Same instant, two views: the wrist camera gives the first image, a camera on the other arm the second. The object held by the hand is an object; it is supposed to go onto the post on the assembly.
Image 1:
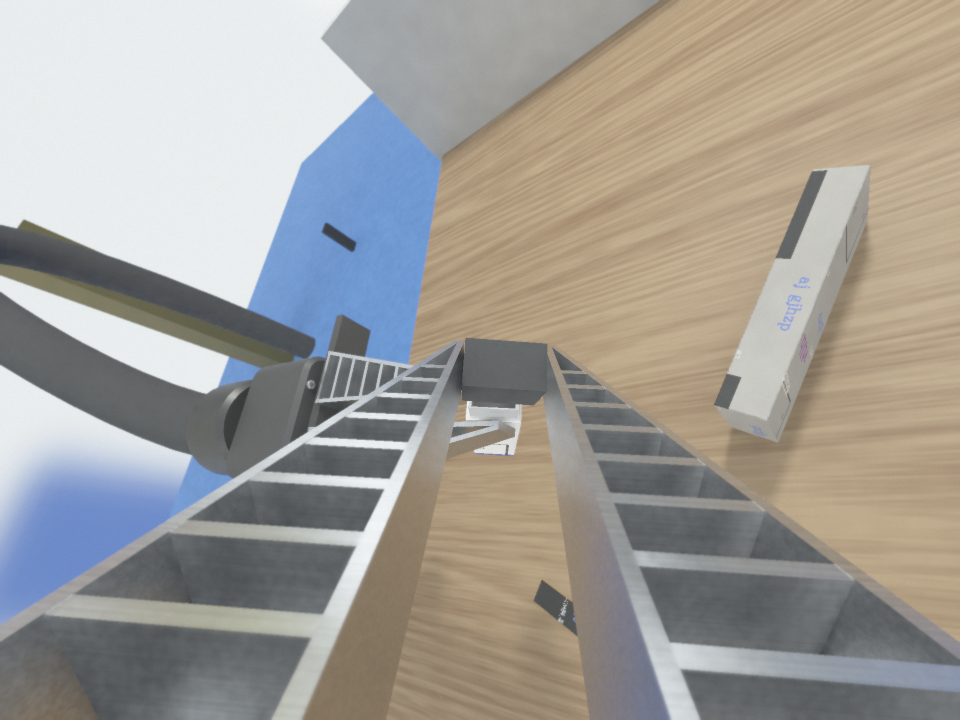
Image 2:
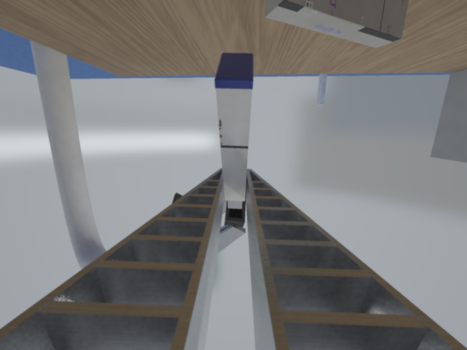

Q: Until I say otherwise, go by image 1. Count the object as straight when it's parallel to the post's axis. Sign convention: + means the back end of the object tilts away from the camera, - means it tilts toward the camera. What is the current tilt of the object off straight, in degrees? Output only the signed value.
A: -7
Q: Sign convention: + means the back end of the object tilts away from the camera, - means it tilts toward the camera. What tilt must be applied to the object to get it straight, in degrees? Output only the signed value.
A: +7
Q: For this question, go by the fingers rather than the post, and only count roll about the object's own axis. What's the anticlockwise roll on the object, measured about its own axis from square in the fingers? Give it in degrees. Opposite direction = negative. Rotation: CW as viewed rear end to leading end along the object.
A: 0
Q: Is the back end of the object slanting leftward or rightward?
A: It slants rightward.
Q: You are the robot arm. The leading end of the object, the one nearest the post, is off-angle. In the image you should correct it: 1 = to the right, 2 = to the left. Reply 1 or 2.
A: 1
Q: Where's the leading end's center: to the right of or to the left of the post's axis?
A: Right
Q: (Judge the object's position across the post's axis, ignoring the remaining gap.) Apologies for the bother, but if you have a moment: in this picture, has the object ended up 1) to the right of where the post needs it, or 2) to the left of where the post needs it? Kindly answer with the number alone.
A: 1
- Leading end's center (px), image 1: [498, 382]
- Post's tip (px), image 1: [494, 397]
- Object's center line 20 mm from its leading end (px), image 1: [504, 366]
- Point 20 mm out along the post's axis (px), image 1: [493, 378]
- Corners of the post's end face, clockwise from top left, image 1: [469, 384], [519, 386], [519, 410], [468, 407]
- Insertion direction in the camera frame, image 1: [0.04, 0.40, 0.92]
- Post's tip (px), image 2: [235, 196]
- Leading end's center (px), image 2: [236, 205]
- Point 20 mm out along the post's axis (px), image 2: [235, 210]
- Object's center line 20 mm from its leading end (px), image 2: [233, 215]
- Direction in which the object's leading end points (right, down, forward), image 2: [0.10, -0.56, -0.82]
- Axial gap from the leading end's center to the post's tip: 15.8 mm
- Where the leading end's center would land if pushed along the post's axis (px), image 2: [236, 194]
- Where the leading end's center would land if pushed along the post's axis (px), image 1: [498, 396]
